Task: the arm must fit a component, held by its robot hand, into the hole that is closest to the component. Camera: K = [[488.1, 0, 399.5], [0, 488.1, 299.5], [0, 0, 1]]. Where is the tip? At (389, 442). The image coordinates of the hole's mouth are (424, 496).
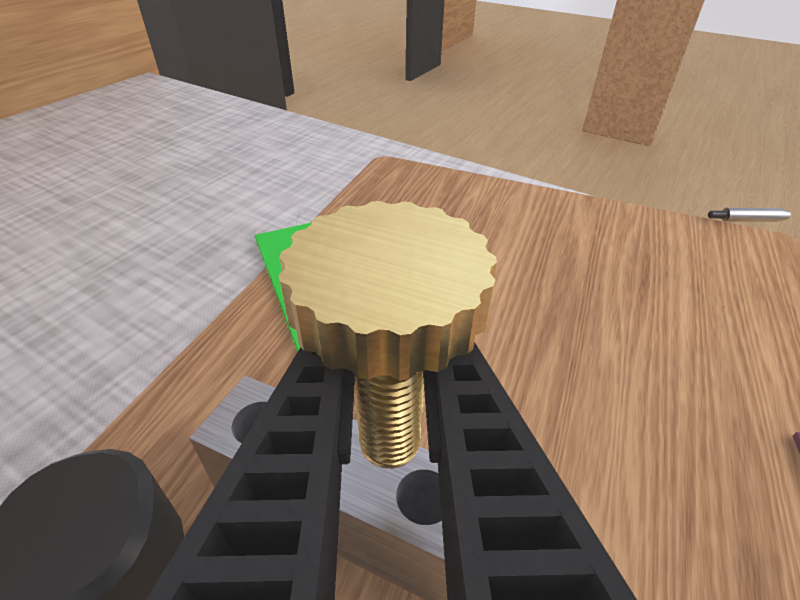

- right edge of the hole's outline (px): (453, 497)
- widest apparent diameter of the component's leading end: 56 px
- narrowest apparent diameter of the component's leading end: 49 px
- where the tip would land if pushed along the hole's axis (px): (390, 495)
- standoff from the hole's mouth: 29 mm
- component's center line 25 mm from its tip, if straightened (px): (389, 381)

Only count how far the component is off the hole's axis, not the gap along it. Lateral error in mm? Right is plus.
-10 mm

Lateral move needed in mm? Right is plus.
10 mm
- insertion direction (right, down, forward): [-0.01, 0.74, 0.67]
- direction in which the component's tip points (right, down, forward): [-0.01, 0.74, 0.67]
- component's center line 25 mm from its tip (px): (389, 381)
